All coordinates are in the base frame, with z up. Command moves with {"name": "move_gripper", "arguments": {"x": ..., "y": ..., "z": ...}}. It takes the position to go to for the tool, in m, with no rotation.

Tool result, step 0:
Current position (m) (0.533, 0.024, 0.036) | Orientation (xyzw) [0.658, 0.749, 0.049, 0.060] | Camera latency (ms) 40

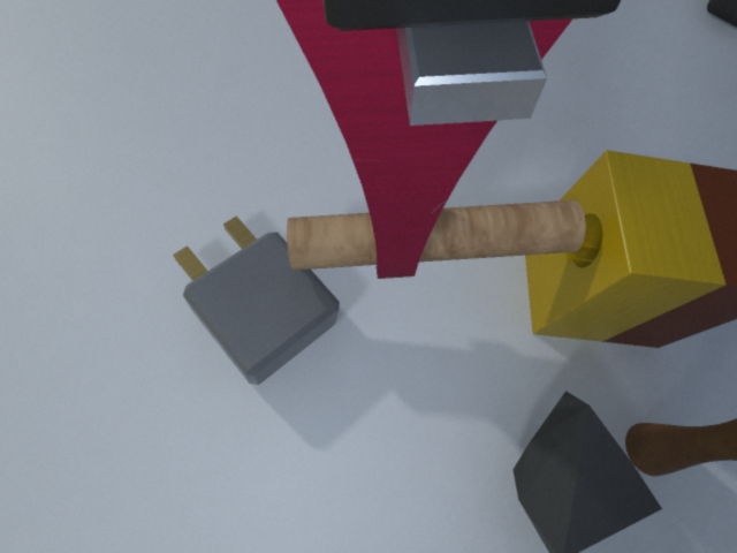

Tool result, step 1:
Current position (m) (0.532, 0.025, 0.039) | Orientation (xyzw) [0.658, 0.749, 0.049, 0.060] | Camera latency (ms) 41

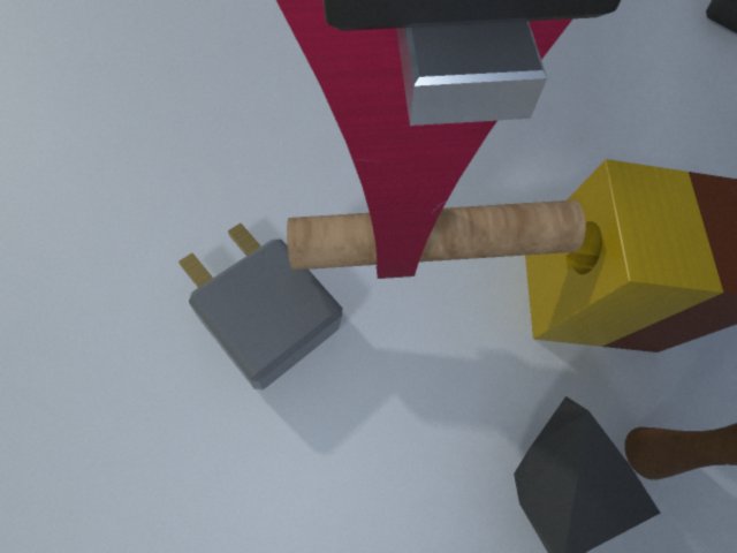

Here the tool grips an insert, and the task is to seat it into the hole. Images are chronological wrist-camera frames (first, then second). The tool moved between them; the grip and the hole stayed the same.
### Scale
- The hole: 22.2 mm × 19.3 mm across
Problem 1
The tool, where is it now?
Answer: (0.532, 0.025, 0.039)
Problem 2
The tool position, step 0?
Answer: (0.533, 0.024, 0.036)
